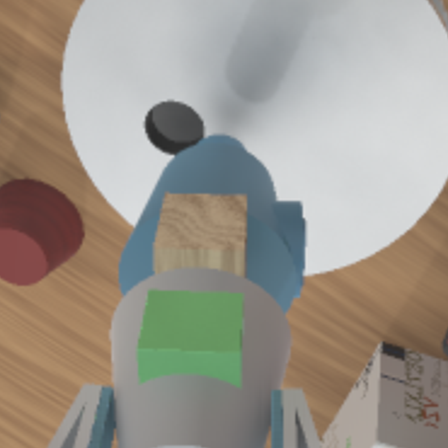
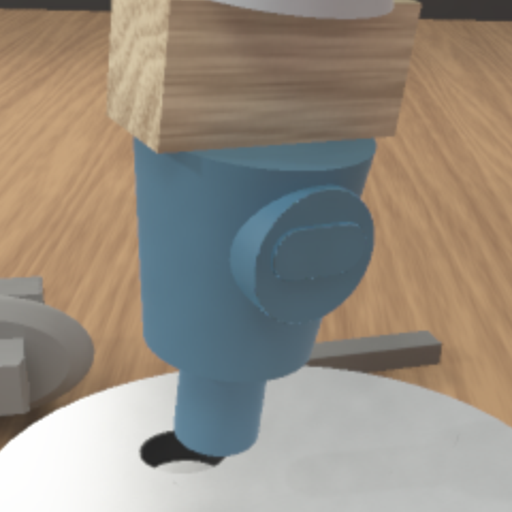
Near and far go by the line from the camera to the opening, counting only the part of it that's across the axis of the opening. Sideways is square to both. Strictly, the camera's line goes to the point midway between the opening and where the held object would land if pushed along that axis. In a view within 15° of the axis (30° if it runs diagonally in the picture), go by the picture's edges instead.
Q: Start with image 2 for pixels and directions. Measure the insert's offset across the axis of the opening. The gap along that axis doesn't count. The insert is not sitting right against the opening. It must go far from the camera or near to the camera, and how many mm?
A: Far from the camera, by 12.0 mm.

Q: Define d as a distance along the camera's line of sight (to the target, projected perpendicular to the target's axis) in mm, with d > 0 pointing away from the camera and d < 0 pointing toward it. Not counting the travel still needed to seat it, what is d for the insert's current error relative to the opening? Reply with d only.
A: -12.0

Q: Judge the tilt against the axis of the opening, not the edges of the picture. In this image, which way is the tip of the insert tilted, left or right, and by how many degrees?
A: Left, 6.4 degrees

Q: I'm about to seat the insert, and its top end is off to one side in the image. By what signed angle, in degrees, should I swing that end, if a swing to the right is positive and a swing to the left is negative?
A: -6.4°

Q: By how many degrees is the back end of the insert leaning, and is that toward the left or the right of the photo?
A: 6.4°, toward the right.

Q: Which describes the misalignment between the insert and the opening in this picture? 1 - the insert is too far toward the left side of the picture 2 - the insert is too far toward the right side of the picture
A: 2

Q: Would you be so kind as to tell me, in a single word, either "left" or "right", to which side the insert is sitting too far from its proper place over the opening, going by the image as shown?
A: right

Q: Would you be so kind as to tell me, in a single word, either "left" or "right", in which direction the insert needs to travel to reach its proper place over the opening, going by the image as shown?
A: left

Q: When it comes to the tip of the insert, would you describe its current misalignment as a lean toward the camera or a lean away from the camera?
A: Away
